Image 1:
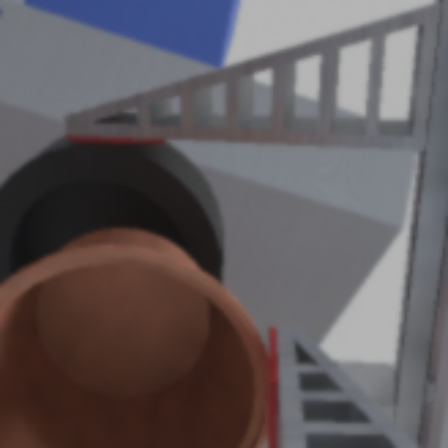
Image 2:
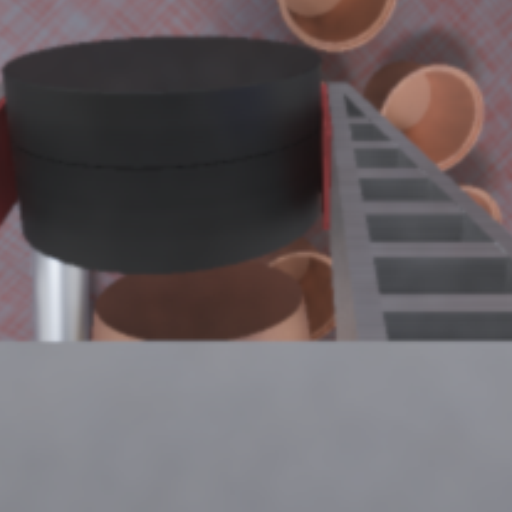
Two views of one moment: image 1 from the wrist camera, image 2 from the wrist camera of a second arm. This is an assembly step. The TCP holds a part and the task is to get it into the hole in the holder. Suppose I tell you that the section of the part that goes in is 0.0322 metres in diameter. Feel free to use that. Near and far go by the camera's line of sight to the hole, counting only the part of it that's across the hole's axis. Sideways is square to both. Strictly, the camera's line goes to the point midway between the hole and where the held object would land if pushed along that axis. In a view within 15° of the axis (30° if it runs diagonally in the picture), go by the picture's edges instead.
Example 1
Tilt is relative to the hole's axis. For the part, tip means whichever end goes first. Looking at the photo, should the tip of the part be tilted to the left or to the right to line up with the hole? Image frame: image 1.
To the right.
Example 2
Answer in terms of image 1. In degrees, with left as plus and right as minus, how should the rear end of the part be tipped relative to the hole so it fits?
+5°
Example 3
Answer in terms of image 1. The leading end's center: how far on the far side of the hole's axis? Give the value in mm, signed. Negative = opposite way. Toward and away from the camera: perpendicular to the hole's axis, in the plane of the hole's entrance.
1.4
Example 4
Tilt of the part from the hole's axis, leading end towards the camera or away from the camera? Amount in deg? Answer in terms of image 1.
2 deg away
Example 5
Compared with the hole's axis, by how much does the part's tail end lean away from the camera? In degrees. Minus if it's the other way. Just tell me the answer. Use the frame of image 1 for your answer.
-2
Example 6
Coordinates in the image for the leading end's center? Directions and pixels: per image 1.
(124, 318)
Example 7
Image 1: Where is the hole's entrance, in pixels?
(101, 272)
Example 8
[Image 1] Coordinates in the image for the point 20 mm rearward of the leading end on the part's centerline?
(120, 365)
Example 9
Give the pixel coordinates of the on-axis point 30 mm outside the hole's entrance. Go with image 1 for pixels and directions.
(70, 332)
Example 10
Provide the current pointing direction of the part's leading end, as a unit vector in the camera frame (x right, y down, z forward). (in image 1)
[-0.12, -0.45, 0.88]
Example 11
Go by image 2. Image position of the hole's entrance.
(176, 205)
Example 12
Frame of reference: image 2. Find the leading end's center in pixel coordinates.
(201, 294)
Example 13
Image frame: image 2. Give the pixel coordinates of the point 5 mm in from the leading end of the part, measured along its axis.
(202, 324)
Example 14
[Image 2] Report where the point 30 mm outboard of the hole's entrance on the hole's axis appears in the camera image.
(184, 366)
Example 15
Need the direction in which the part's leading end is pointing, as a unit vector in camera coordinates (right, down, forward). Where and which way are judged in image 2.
[0.00, -0.98, -0.20]
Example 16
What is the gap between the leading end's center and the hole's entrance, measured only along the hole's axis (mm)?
12.7
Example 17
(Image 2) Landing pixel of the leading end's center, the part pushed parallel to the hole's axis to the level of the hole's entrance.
(198, 220)
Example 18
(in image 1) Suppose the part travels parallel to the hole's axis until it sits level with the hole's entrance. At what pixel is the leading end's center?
(132, 294)
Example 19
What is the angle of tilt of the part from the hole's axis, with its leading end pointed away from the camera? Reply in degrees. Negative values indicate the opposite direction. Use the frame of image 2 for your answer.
6
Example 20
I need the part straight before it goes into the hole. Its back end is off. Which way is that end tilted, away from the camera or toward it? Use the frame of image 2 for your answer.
Toward the camera.
